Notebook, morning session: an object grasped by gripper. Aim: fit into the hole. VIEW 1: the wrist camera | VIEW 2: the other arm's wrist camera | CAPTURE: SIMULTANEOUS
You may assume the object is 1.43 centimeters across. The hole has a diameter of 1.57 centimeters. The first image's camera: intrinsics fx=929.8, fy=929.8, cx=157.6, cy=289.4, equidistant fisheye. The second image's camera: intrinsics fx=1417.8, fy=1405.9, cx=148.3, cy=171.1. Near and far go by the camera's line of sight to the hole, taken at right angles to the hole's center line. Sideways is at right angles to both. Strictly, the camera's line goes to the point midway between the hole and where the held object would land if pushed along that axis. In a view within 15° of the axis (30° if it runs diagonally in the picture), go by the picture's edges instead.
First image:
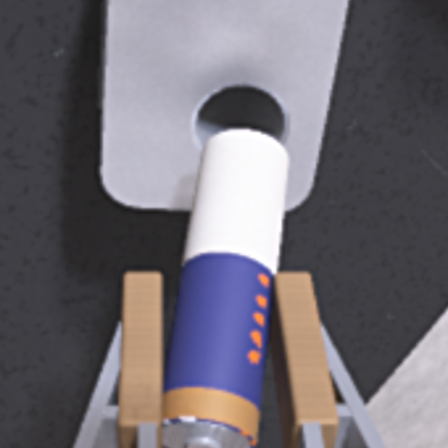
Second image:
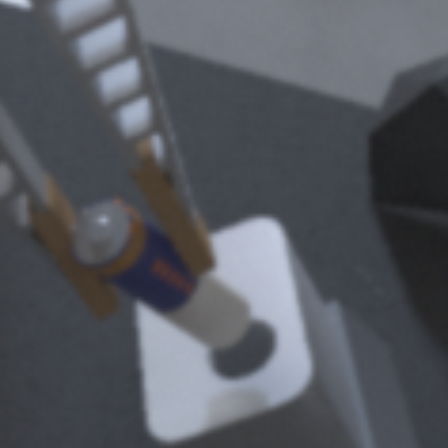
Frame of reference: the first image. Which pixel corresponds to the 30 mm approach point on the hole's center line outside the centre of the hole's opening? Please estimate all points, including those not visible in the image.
(255, 235)

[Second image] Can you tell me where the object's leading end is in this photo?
(222, 318)

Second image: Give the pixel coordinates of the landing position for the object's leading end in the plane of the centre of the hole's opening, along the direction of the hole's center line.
(240, 347)

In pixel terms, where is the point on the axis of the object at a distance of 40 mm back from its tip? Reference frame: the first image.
(213, 376)

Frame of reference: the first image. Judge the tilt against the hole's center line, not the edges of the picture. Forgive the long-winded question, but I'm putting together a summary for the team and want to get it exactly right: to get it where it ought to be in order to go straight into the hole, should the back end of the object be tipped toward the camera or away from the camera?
Toward

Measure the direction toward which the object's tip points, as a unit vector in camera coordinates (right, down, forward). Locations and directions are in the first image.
[0.16, -0.85, 0.50]

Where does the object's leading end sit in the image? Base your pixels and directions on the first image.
(245, 157)

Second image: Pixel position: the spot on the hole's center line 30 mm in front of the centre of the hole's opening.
(186, 261)

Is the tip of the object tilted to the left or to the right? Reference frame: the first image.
The tip is tilted to the right.

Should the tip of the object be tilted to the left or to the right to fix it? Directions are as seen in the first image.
The tip should be tilted to the left.

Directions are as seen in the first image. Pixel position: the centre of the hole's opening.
(240, 127)

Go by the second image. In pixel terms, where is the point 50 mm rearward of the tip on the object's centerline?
(100, 232)

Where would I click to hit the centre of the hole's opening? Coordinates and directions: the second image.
(241, 349)

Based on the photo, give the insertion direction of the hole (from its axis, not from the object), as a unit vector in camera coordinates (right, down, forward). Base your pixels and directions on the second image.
[0.42, 0.69, 0.59]

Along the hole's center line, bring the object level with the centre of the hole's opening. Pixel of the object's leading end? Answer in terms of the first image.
(240, 123)

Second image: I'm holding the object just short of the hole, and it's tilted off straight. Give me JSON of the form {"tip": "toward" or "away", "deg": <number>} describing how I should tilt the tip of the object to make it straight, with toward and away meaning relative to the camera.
{"tip": "toward", "deg": 14.8}
